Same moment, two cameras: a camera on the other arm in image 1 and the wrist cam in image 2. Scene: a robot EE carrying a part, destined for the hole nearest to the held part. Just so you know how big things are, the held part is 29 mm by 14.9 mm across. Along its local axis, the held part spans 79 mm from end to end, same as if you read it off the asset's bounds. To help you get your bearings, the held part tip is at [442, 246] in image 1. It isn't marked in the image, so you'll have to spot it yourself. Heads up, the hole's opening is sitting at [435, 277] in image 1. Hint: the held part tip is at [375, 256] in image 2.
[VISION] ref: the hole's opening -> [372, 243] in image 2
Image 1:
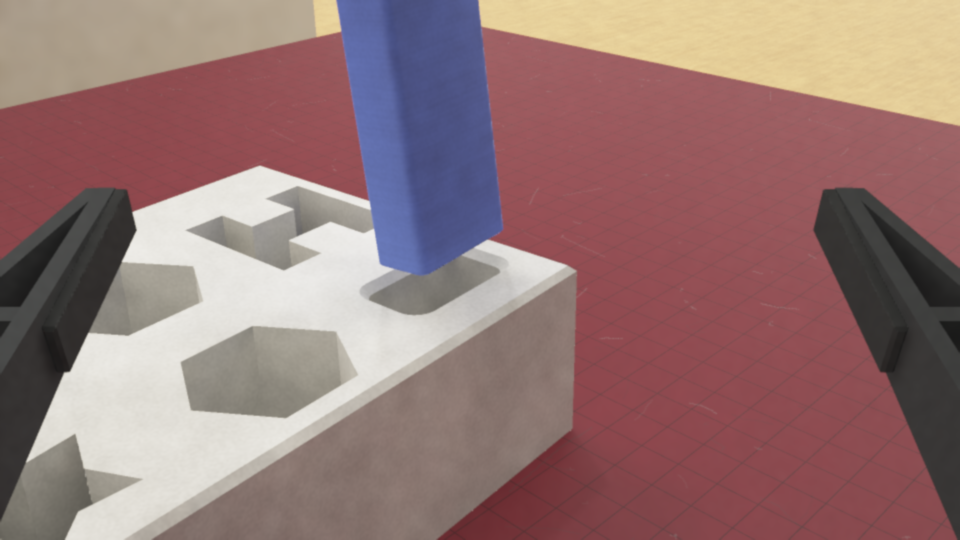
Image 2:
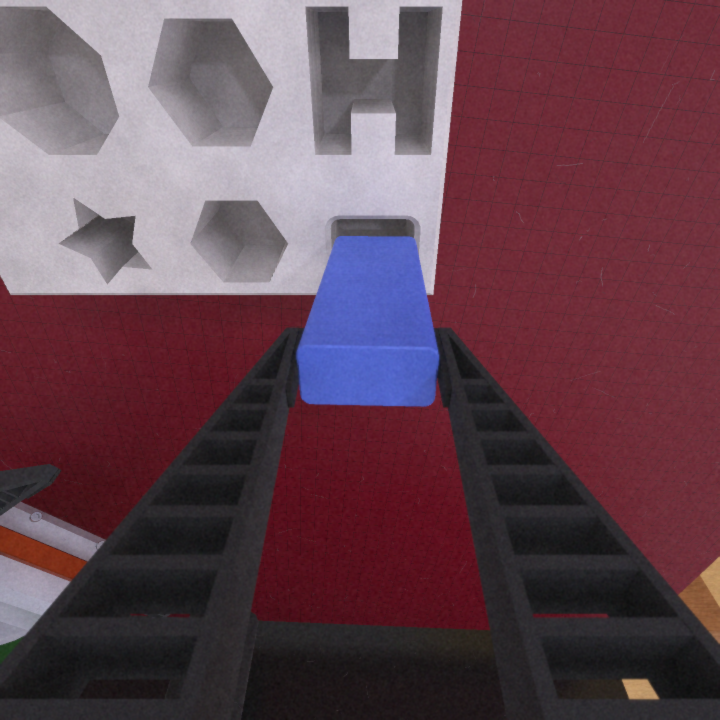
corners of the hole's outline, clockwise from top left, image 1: [361, 291], [451, 244], [506, 263], [417, 313]
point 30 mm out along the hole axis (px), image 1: [430, 154]
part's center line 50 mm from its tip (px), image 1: [412, 25]
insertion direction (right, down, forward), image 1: [0.02, 0.90, 0.44]
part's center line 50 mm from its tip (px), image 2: [371, 316]
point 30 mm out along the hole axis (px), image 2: [373, 279]
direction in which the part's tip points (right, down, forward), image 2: [0.03, -0.52, 0.85]
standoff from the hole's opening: 7.9 mm
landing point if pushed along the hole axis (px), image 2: [375, 248]
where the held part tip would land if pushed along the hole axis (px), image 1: [444, 277]
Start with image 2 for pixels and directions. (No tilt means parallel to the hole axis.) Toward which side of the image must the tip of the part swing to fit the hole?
Left
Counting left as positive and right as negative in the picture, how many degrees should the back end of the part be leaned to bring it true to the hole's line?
-1.8°
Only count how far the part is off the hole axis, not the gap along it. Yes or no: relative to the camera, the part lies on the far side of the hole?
Yes
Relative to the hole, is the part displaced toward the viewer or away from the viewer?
Away from the viewer
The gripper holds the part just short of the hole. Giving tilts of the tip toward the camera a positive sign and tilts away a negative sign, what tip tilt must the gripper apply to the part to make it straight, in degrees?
+5.3°
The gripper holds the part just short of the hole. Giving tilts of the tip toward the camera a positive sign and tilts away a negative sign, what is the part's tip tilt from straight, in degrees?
-5.3°
